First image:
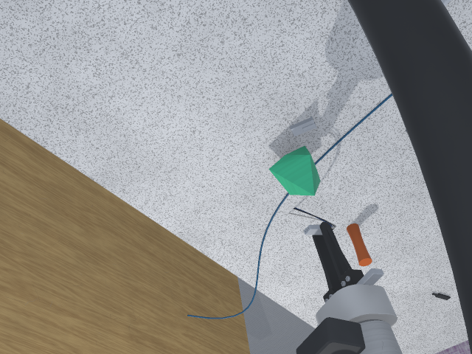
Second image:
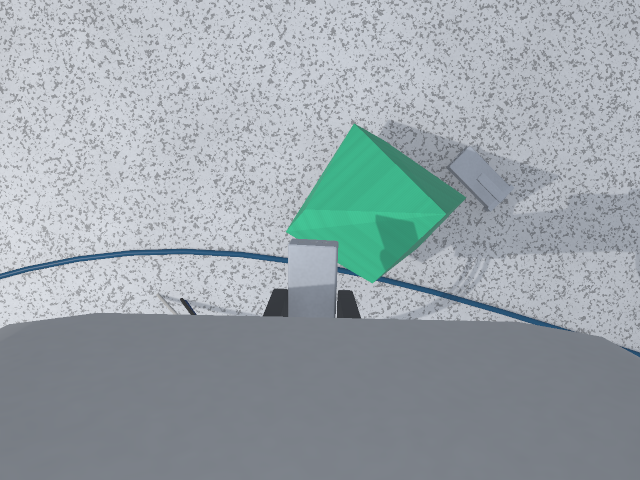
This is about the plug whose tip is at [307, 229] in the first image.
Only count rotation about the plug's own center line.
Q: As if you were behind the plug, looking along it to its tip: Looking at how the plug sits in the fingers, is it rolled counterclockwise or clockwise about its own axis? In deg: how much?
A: counterclockwise, 5.7°
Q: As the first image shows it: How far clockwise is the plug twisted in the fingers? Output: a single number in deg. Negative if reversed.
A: 5.7
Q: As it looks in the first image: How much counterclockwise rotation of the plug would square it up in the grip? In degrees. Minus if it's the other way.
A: 5.7
